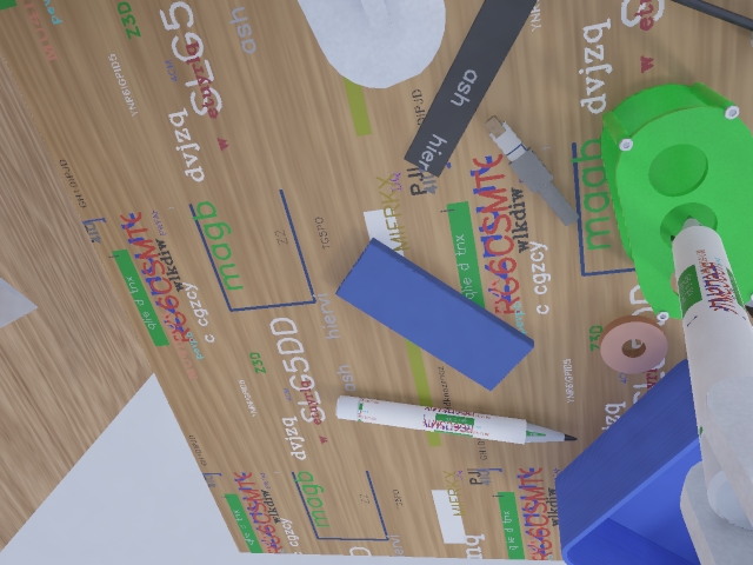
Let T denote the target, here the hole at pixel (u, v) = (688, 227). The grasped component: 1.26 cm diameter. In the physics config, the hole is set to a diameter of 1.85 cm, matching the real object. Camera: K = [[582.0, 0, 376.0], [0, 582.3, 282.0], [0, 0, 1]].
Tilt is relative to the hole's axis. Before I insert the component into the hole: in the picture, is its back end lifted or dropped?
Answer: Lifted
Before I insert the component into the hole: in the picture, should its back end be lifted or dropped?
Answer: Dropped
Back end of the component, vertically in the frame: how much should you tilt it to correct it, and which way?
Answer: 3°, down
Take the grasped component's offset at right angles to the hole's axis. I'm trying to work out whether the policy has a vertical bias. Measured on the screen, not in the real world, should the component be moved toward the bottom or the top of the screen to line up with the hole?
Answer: Bottom
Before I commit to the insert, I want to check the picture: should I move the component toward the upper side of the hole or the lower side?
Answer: Move it toward the lower side in the picture.
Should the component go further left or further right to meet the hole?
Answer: right
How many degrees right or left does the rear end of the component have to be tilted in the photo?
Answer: 11° right.
